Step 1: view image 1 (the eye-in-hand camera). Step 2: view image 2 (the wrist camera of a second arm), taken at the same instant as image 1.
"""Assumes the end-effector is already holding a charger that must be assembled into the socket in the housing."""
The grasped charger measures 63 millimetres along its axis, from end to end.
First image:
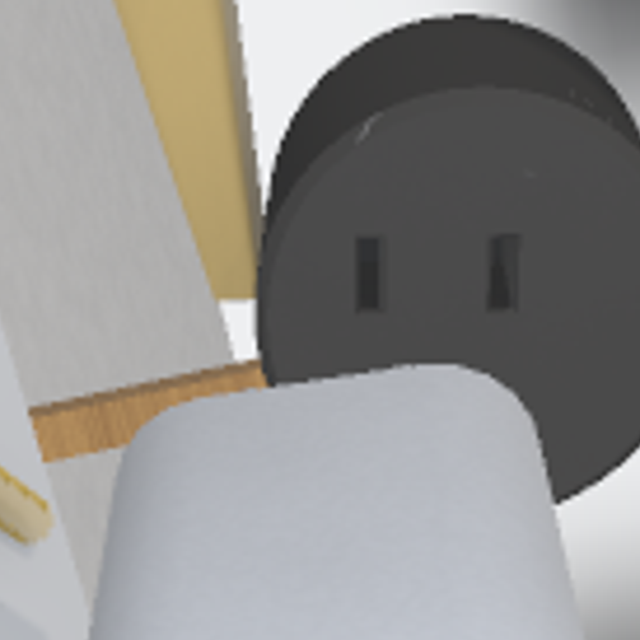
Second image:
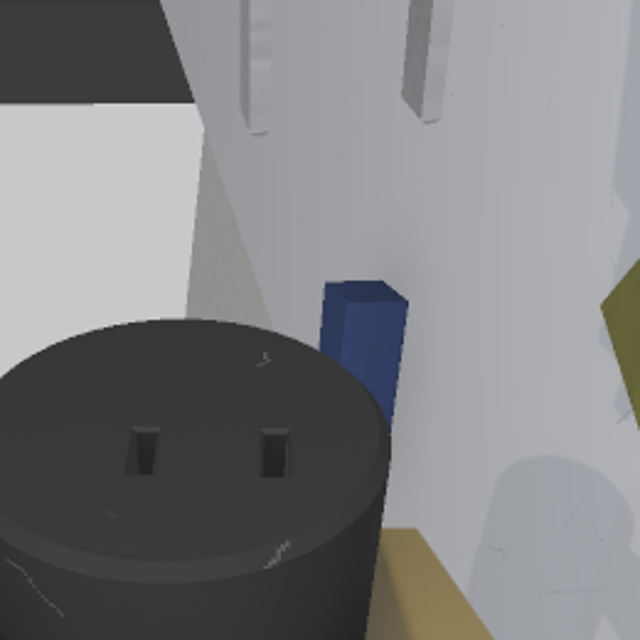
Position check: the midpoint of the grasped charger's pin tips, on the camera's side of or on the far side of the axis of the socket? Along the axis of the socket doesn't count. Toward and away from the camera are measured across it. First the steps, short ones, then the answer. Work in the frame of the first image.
The first image: tip at (330, 410), socket at (436, 275)
The second image: tip at (337, 118), socket at (209, 451)
Let g be the gap along the axis, d the offset away from the first image's camera, and s the offset to the right in the first image
s ≈ -10.0 mm
In the first image it looks 9.6 mm out along the axis: 0.3 g + 0.95 d + 0.08 s = 9.6
In the second image it looks 25.0 mm out along the axis: 0.8 g + 0.6 d = 25.0
Solving: g = 30.2 mm, d = 1.4 mm
Answer: far side
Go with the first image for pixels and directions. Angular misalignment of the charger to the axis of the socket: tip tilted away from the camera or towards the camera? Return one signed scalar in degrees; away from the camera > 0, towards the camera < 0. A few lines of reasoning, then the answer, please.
Tip at (330, 410)
30 mm back along its center line: (335, 589)
If it were straight, that would be at (326, 565)
The difference has a component of 25.3 px away from the camera
At about 12.83 px/mm, that's 25.3 / 12.83 = 2.0 mm
Its back end leans asin(2.0 / 30) = 4° that way, so its tip points towards the camera
Answer: -4
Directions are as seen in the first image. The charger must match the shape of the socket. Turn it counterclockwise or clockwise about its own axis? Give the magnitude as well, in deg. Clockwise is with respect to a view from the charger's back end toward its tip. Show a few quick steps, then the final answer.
Across its tip, its midline runs from (246, 422) to (414, 397)
Matched to the socket, that would run from (245, 411) to (415, 408)
So it's rolled about 8° counterclockwise
Answer: 8° clockwise
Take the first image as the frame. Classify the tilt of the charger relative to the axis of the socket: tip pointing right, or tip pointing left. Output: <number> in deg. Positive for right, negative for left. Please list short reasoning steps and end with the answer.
Tip at (330, 410)
30 mm back along its center line: (335, 589)
If it were straight, that would be at (326, 565)
The difference has a component of 8.1 px right
At about 14.15 px/mm, that's 8.1 / 14.15 = 0.6 mm
Its back end leans asin(0.6 / 30) = 1° that way, so its tip points left
Answer: -1
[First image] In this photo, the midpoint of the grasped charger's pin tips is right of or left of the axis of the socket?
left
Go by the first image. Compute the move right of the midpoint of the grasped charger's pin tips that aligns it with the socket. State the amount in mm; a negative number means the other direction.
10.0
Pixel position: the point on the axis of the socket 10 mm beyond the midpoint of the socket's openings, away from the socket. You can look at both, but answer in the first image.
(440, 308)
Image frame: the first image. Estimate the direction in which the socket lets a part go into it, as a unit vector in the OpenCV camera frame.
[0.01, -0.52, 0.85]
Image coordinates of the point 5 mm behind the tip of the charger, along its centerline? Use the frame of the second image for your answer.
(341, 46)
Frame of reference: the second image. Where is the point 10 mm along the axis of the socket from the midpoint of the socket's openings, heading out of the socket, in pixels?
(208, 360)
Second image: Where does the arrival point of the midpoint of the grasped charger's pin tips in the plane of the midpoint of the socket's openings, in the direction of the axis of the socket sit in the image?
(313, 440)
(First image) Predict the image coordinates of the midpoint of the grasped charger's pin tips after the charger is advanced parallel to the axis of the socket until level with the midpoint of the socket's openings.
(333, 297)
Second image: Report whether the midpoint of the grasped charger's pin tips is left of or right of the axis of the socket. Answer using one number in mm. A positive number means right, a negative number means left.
9.9
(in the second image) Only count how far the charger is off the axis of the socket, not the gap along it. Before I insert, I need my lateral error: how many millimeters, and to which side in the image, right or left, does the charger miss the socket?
9.9 mm, right
